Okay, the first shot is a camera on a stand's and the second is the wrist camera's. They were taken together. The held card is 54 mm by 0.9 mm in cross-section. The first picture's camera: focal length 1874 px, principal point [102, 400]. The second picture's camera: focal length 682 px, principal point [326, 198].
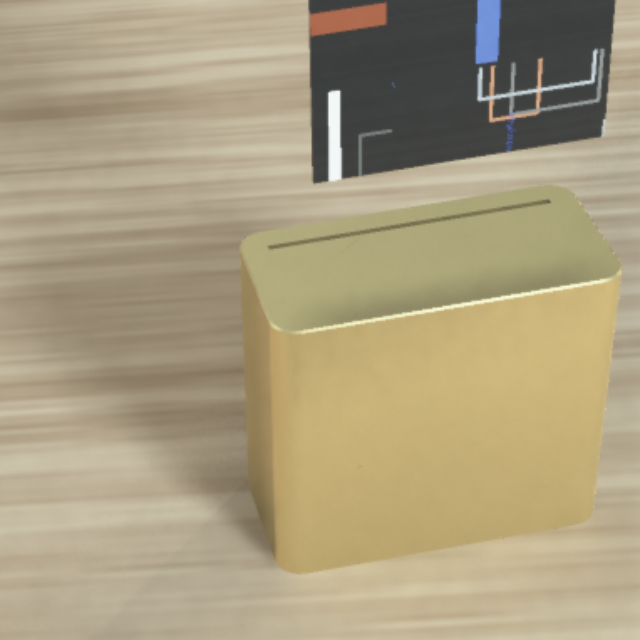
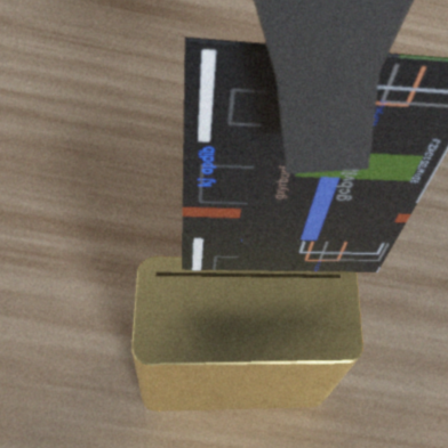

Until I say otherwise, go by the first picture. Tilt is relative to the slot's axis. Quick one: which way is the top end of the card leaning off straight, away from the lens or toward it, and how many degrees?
Away from the lens, 3°
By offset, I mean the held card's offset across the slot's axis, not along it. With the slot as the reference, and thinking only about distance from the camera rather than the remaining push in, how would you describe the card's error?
Closer to the camera than the target
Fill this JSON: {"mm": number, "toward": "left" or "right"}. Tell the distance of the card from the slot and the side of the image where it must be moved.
{"mm": 8.4, "toward": "left"}
